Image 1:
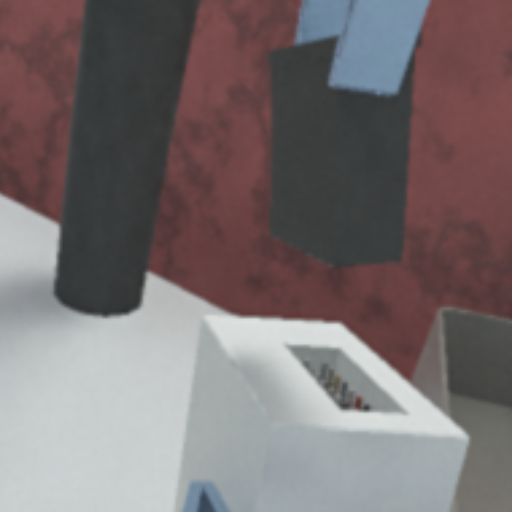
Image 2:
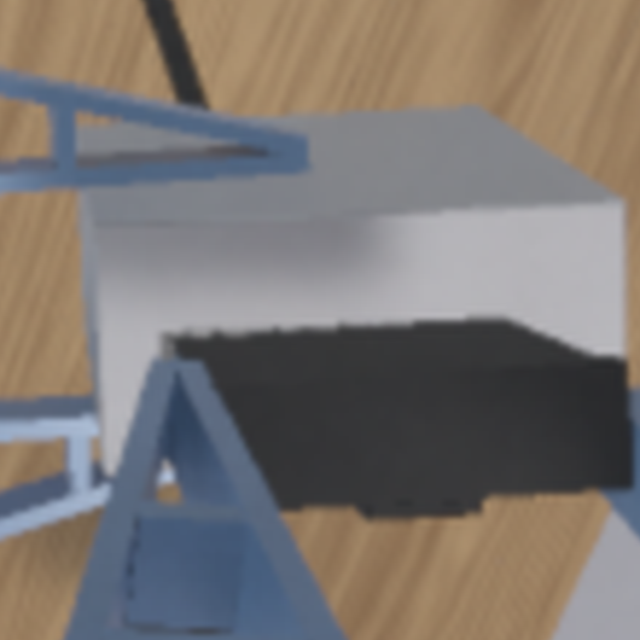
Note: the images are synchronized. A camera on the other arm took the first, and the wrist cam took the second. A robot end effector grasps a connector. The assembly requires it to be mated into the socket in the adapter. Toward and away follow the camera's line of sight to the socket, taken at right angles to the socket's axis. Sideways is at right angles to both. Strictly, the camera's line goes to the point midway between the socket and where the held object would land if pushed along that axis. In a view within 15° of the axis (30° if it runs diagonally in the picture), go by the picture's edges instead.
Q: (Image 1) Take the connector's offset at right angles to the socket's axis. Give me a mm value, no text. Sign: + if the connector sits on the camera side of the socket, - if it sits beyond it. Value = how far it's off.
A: 2
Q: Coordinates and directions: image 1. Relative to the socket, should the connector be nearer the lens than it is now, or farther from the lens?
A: Farther
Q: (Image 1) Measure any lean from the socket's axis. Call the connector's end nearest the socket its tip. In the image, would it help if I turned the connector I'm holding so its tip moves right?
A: No
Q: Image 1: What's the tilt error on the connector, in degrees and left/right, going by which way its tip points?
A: 9° right
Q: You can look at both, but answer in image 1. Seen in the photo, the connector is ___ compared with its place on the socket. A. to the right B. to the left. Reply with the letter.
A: B
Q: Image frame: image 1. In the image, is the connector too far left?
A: Yes
